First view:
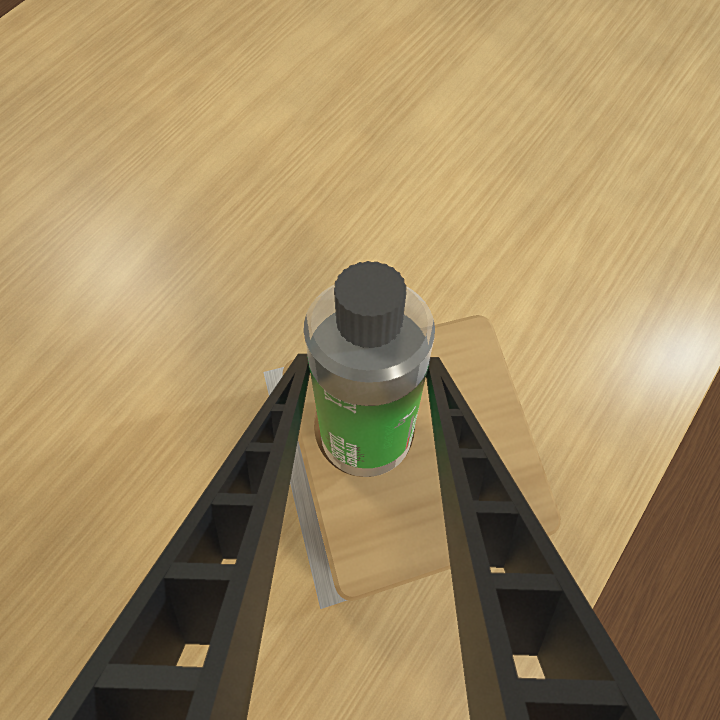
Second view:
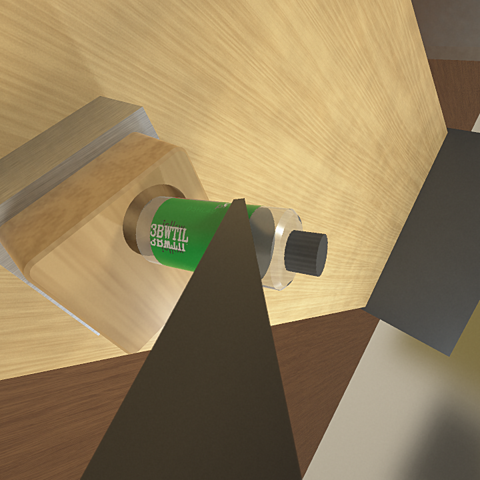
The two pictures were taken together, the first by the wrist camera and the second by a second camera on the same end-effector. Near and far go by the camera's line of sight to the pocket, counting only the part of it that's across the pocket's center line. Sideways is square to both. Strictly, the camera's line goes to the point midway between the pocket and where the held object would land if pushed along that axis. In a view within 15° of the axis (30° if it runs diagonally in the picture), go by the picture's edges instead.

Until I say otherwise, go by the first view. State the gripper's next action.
Swing the held bottle's tail end 5° to the right and 18° toward the bottom of the picture, pivoting on its leading end. Shift the held bottle 4.5 mm toward the top of the picture. Then push it straight in.

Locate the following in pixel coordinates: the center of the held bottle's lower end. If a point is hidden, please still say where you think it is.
(366, 435)

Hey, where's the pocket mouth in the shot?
(364, 425)

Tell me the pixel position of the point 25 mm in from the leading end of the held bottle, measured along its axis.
(367, 403)

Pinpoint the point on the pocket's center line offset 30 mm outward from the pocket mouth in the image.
(375, 413)

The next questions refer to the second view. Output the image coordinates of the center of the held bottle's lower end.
(158, 229)

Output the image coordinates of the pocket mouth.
(158, 221)

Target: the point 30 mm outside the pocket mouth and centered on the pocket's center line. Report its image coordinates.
(195, 244)

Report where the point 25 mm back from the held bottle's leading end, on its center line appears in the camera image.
(200, 236)

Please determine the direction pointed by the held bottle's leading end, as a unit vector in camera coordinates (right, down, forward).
[-0.88, -0.14, 0.45]

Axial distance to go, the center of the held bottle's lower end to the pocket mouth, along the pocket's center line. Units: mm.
6.4 mm

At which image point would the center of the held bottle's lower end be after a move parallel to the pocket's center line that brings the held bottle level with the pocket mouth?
(150, 224)

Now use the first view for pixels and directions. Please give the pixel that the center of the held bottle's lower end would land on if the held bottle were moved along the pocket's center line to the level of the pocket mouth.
(364, 437)
